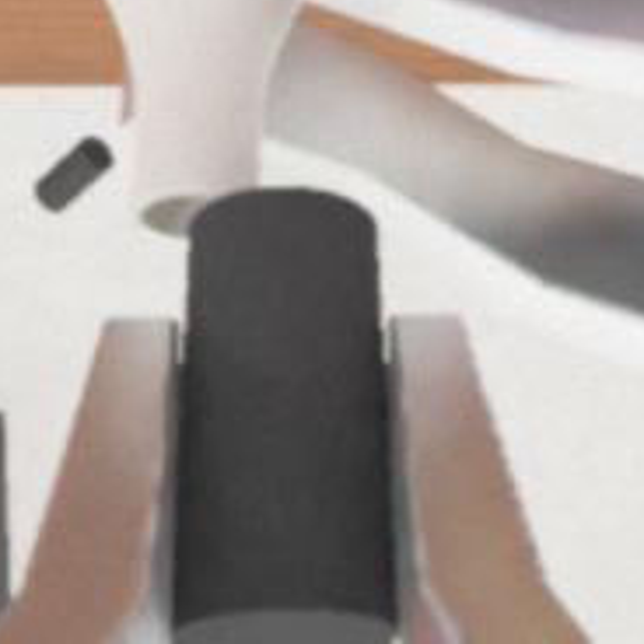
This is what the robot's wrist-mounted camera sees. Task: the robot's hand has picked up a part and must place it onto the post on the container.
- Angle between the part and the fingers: 34 degrees
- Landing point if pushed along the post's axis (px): (283,201)
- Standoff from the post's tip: 2.4 mm
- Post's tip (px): (194,218)
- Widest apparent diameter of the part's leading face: 190 px
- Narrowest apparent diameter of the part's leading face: 84 px
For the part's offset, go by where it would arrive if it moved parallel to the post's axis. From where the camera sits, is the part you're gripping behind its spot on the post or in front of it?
In front
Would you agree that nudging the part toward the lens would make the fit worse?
Yes
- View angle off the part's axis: 65 degrees
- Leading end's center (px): (283,227)
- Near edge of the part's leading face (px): (286,183)
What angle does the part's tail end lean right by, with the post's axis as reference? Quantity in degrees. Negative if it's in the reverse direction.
0
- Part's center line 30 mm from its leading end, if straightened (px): (281,622)
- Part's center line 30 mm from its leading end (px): (284,620)
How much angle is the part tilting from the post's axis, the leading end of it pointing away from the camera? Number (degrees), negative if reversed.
2
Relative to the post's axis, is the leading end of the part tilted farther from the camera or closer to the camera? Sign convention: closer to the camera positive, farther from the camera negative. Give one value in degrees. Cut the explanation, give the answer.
-2
